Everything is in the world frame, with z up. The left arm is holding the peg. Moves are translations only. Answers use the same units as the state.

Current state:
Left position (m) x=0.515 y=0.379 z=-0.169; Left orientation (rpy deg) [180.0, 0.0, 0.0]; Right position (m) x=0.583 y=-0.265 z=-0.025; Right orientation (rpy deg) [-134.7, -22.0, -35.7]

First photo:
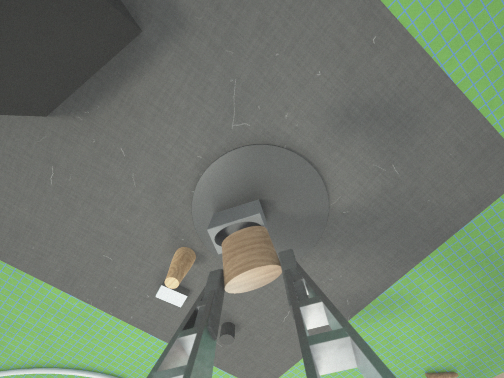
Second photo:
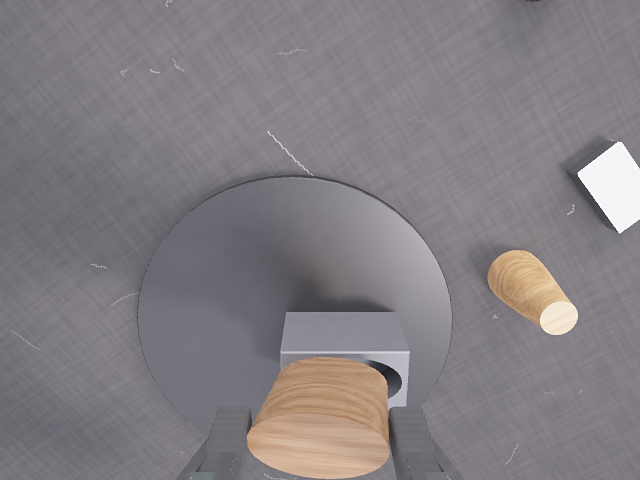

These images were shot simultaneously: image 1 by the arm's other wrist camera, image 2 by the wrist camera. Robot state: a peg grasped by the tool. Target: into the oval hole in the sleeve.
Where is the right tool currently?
x=0.583 y=-0.265 z=-0.025
